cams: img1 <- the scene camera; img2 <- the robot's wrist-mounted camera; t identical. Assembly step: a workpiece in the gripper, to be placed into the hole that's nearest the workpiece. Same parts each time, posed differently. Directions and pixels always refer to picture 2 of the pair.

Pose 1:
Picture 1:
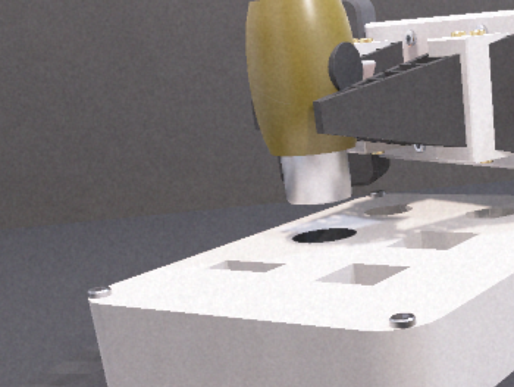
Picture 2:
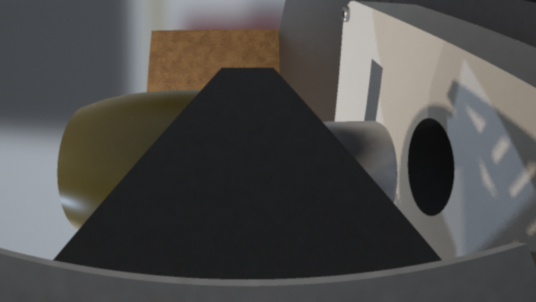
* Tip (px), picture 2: (378, 171)

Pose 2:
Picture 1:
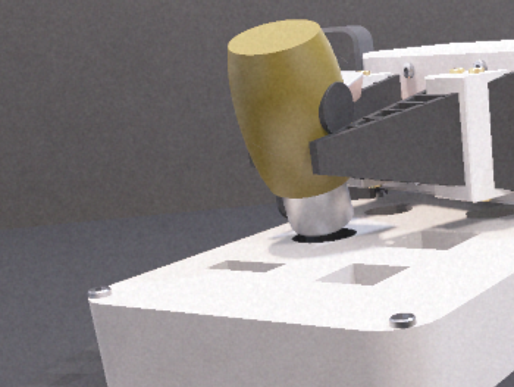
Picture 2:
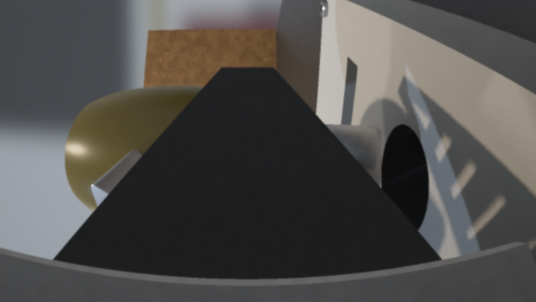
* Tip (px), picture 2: (376, 183)

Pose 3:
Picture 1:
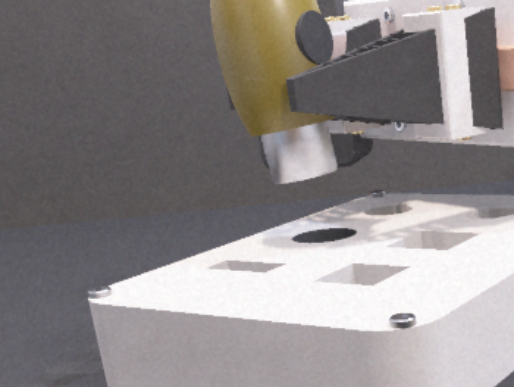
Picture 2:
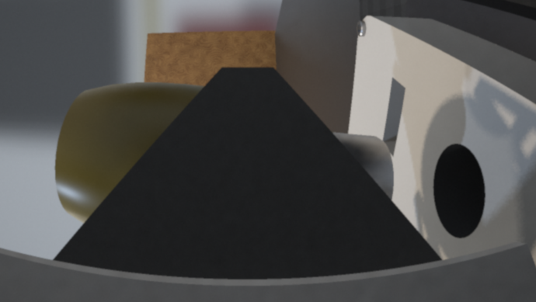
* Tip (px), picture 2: (372, 185)

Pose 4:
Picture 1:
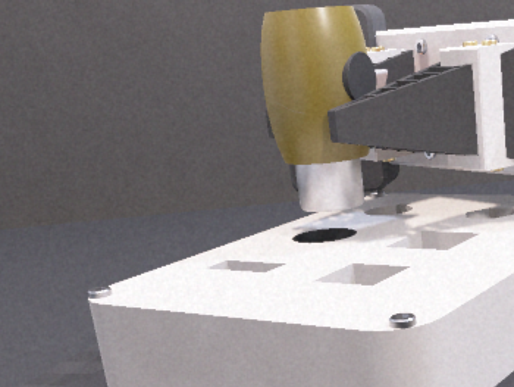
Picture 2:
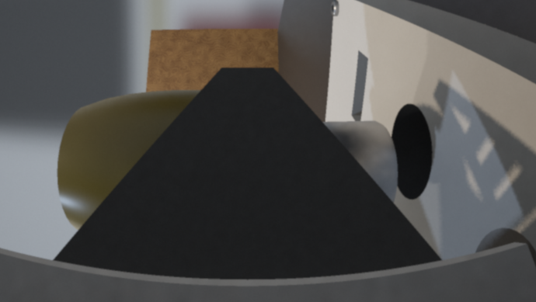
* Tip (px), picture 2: (378, 171)

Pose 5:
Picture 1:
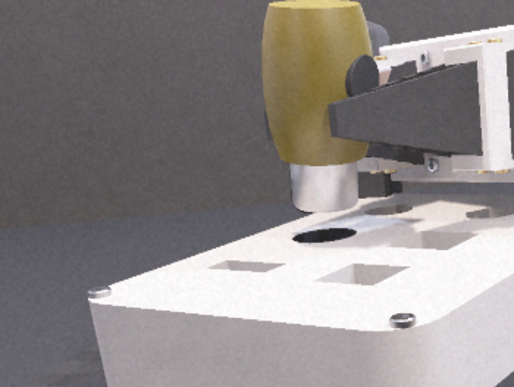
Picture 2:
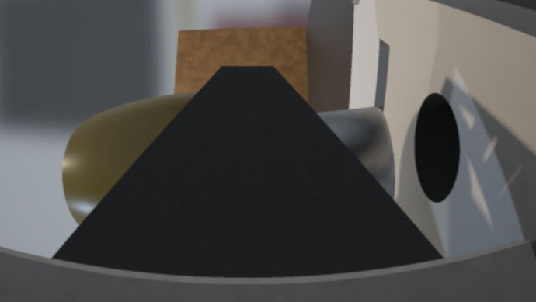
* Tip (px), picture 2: (383, 160)

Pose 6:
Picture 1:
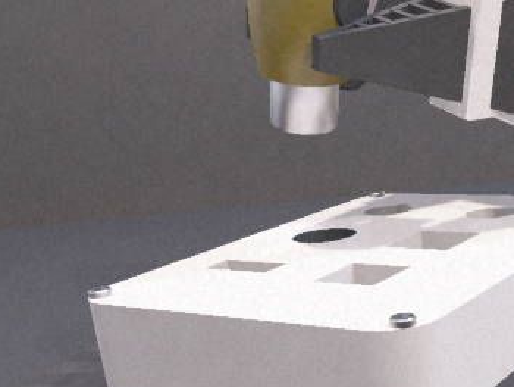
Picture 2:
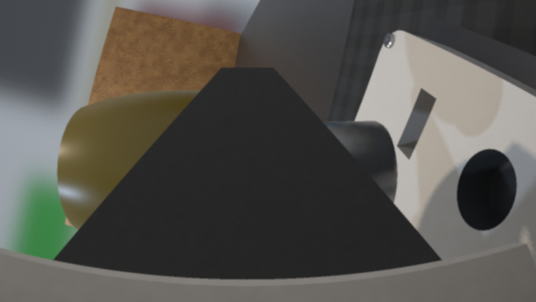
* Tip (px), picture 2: (378, 171)
